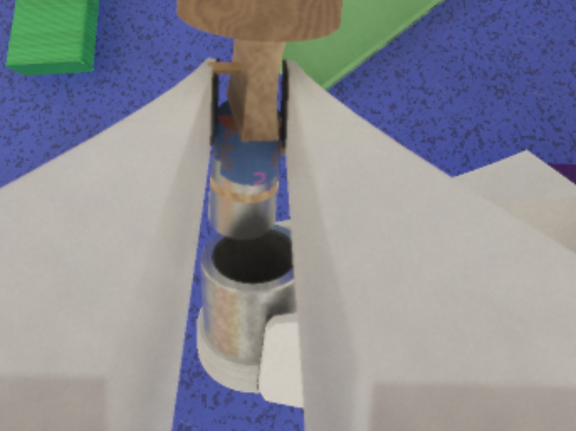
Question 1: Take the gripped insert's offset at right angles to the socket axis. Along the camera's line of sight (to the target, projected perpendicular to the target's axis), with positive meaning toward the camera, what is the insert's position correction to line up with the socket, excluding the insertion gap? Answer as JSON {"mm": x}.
{"mm": 7.4}

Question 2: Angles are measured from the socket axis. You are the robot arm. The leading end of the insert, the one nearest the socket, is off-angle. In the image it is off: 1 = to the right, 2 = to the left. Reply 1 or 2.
2

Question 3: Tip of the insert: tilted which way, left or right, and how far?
6° to the left

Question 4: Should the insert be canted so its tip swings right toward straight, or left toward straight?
Right

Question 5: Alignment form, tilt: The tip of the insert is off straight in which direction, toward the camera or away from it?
The tip is off straight by 4° away from the camera.

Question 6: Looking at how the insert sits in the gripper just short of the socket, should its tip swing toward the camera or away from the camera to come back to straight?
Its tip should swing 4° toward the camera.

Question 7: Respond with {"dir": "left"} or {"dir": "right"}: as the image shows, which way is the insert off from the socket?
{"dir": "left"}
